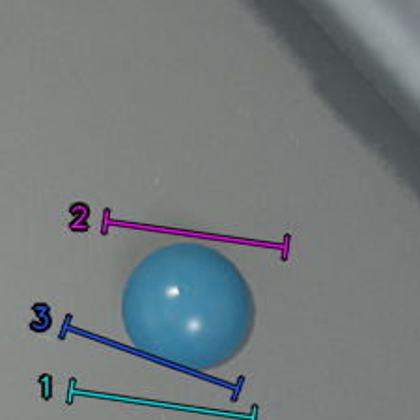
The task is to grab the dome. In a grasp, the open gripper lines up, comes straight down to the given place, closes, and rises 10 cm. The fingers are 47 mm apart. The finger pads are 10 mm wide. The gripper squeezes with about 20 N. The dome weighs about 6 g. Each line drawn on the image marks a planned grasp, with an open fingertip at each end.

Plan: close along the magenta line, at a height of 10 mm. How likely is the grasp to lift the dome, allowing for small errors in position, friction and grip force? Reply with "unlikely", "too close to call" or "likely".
unlikely
